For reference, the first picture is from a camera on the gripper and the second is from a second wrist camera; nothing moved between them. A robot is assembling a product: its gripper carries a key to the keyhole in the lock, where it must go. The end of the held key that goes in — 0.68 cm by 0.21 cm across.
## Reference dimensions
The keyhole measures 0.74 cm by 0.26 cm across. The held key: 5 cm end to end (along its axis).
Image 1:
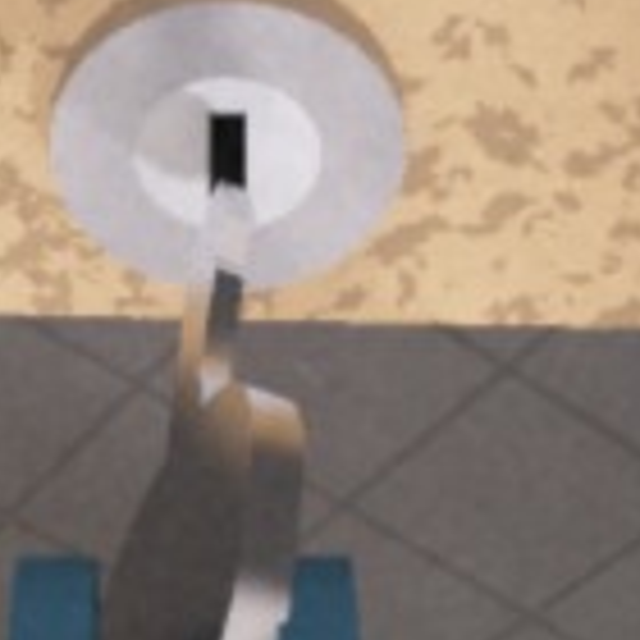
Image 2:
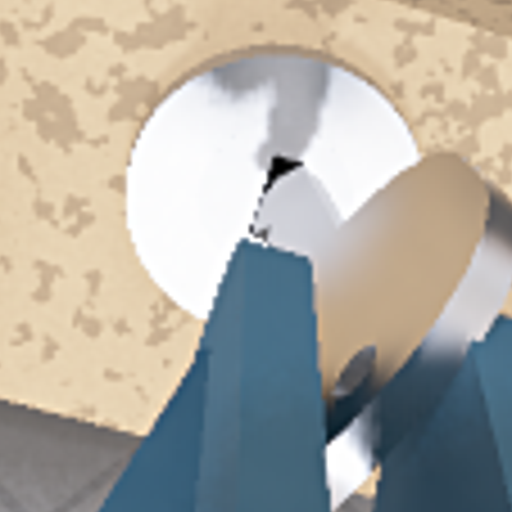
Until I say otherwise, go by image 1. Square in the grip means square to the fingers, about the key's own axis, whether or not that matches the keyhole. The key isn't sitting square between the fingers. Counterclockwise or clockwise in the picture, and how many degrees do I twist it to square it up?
Counterclockwise, 22°

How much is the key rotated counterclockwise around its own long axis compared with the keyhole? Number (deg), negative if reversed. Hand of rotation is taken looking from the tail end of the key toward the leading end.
-22

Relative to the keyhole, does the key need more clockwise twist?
No.

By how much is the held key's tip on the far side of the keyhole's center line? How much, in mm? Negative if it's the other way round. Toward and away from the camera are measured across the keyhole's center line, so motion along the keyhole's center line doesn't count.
1

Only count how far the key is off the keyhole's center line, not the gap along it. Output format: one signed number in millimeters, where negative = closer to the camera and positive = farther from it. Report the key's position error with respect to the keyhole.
1

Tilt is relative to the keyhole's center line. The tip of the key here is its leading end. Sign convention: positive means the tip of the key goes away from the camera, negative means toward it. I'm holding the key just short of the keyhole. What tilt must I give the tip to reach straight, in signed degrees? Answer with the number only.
5

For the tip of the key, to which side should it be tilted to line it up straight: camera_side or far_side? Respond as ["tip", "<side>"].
["tip", "far_side"]

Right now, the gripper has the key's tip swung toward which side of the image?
Right

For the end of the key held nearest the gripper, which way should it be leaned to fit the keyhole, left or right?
right
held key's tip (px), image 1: (228, 196)
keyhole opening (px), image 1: (227, 156)
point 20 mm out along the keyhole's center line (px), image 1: (221, 355)
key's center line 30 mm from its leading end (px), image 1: (187, 544)
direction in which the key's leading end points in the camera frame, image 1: [0.09, -0.82, 0.56]
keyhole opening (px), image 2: (275, 199)
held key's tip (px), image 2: (280, 195)
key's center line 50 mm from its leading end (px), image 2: (388, 414)
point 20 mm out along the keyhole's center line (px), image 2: (287, 286)
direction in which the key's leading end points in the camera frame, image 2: [-0.15, -0.34, 0.93]
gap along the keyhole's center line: 3 mm
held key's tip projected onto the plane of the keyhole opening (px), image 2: (278, 185)
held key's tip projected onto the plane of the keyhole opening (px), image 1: (229, 170)
